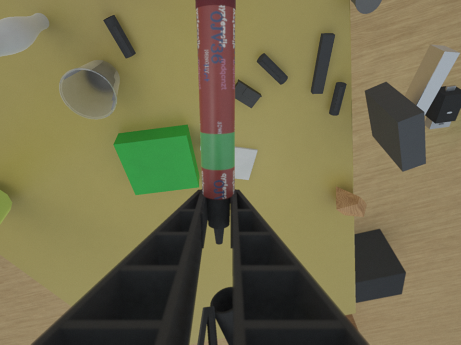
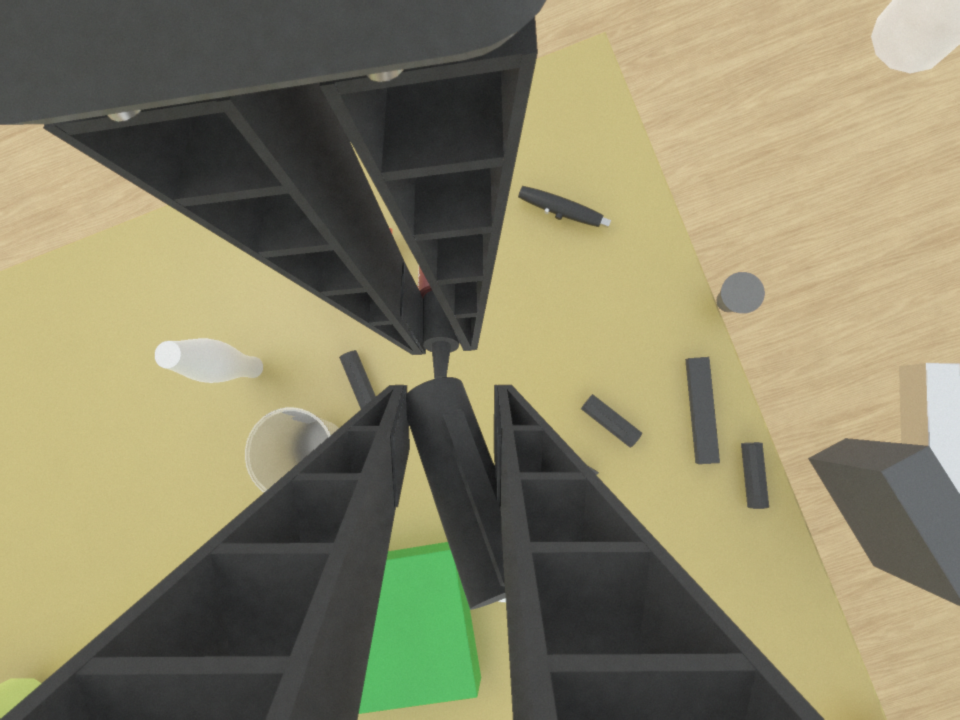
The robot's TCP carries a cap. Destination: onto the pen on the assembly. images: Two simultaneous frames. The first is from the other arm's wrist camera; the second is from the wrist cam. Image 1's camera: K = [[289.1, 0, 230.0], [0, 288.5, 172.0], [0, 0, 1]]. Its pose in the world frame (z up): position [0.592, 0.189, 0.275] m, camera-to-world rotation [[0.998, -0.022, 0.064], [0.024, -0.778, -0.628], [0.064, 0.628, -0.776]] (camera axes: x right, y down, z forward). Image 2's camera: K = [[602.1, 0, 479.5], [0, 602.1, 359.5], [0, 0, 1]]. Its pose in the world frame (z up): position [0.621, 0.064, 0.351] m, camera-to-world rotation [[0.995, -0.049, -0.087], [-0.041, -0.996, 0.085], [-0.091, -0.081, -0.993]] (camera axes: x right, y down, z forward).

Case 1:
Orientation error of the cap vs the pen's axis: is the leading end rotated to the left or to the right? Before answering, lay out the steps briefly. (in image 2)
Leading end at (432, 392)
30 mm back along its center line: (476, 515)
If it were straight, that would be at (427, 524)
The difference has a component of 48.1 px to the right
At about 4.75 px/mm, that's 48.1 / 4.75 = 10.1 mm
Its rear end leans asin(10.1 / 30) = 20° that way, so its leading end points to the left
=> left

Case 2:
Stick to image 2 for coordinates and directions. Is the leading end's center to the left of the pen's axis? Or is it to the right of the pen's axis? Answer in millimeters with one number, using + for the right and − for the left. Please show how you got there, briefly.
Leading end at (432, 392), pen at (440, 378)
Gap along the axis ≈ 14.1 mm
Pushed straight on, it lands at (433, 339)
Its miss has a component of 7.5 px to the left
Scale that way ≈ 3.87 px/mm
Offset = 7.5 / 3.87 = 1.9 mm
=> -1.9

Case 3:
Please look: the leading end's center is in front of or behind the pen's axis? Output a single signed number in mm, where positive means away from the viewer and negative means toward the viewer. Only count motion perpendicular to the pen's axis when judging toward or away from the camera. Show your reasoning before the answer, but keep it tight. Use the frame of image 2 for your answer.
Image 2: leading end at (432, 392), pen at (440, 378)
Image 1: leading end at (226, 299), pen at (219, 242)
Let g be the gap along the axis, d the offset away from image 2's camera, and s the offset to the right in image 2
s ≈ -1.9 mm
In image 2 it looks 3.4 mm out along the axis: 0.91 g + 0.42 d = 3.4
In image 1 it looks 23.8 mm out along the axis: 0.86 g - 0.5 d - 0.1 s = 23.8
Solving: g = 14.2 mm, d = -22.7 mm
=> -22.7
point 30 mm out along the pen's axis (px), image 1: (219, 293)
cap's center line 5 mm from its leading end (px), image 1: (230, 308)
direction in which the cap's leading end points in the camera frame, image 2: [-0.34, -0.84, 0.42]
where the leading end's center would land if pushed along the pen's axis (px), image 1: (225, 271)
